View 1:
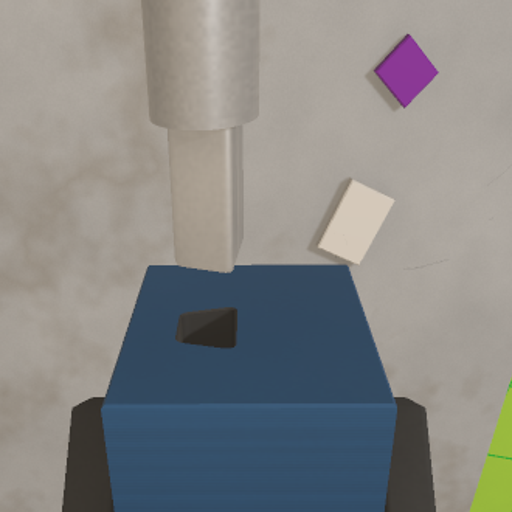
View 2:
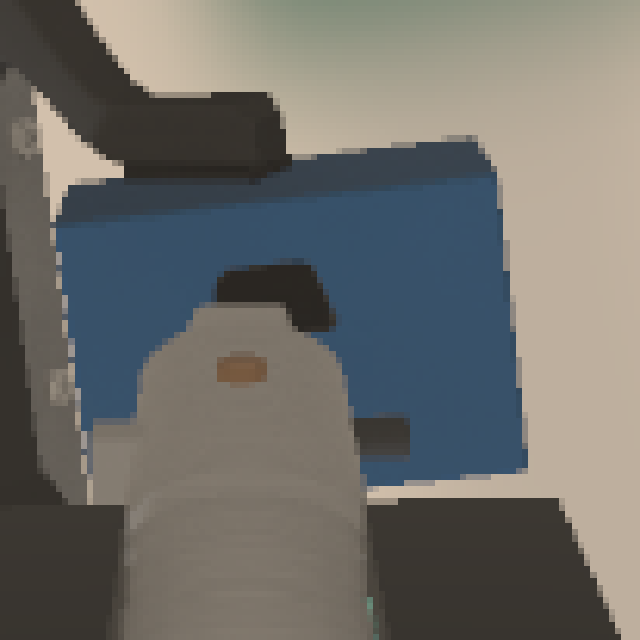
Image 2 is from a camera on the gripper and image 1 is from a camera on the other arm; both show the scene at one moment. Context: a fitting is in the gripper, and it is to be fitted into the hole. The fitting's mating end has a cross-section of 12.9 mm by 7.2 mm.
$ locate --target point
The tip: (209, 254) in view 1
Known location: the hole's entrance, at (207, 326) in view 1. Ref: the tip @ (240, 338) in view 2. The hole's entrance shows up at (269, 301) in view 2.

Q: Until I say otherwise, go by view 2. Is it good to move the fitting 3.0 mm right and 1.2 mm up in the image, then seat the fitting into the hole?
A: Not yet. Twist the fitting 6° counterclockwise, as seen from its rear end. Then make that move, and push it straight in.
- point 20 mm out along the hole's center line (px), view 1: (201, 169)
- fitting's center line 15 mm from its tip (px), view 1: (205, 120)
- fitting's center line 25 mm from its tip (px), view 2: (242, 412)
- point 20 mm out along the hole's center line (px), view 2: (273, 351)
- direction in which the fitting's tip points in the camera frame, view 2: [0.03, -0.15, 0.99]
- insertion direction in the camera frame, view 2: [0.03, -0.15, 0.99]
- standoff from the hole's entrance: 10.8 mm
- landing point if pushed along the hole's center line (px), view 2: (240, 311)
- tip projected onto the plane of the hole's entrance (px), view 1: (212, 336)
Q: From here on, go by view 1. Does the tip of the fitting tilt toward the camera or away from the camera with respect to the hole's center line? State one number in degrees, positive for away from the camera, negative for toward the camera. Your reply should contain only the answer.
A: 0
